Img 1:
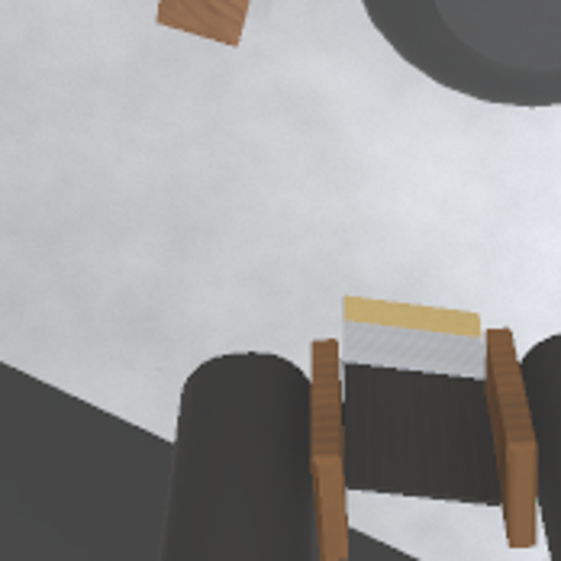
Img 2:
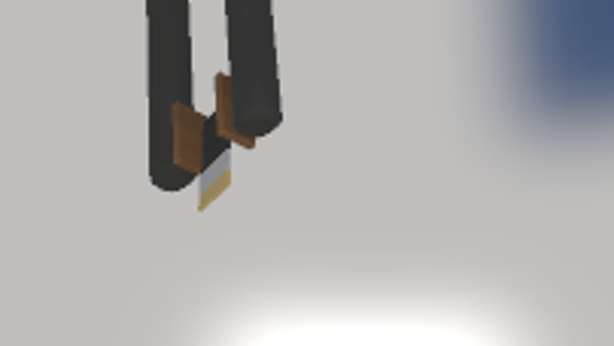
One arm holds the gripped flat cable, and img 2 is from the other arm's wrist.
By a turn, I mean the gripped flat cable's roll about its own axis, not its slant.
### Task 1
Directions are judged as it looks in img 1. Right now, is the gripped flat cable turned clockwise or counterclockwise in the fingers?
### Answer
clockwise
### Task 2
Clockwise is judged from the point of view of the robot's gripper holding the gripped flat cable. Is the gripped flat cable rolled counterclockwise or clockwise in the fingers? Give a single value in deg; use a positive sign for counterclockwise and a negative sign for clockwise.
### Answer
-12
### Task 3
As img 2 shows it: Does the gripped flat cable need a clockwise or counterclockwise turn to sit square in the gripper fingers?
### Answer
clockwise
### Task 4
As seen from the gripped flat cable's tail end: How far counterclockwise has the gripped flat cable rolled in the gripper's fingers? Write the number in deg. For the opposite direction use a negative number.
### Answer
-12
